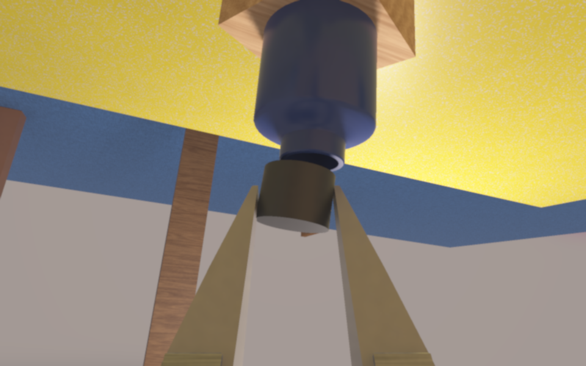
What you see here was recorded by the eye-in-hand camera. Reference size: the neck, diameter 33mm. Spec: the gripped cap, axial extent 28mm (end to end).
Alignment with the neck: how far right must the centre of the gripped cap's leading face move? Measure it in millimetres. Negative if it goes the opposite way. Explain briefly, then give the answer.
Leading end at [299, 172], neck at [311, 162]
Gap along the axis ≈ 4.0 mm
Pushed straight on, it lands at [300, 165]
Its miss has a component of 11.0 px left
Scale that way ≈ 1.97 px/mm
Offset = 11.0 / 1.97 = 5.6 mm
Answer: +5.6

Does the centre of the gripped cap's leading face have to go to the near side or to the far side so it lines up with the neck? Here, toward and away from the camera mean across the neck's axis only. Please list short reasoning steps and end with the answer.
Leading end at [299, 172], neck at [311, 162]
Gap along the axis ≈ 4.0 mm
Pushed straight on, it lands at [300, 165]
Its miss has a component of 3.3 px to the far side
Scale that way ≈ 0.68 px/mm
Offset = 3.3 / 0.68 = 4.9 mm
Answer: near side

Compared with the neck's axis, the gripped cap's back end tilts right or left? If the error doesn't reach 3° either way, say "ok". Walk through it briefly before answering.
Leading end at [299, 172]
20 mm back along its center line: [294, 210]
If it were straight, that would be at [297, 210]
The difference has a component of 3.0 px left
At about 2.01 px/mm, that's 3.0 / 2.01 = 1.5 mm
Its back end leans asin(1.5 / 20) = 4° that way, so its leading end points right
Answer: left
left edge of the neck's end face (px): [280, 160]
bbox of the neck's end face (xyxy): [280, 150, 343, 173]
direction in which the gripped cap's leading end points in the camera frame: [0.15, -0.95, 0.27]
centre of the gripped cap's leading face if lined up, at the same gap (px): [311, 170]
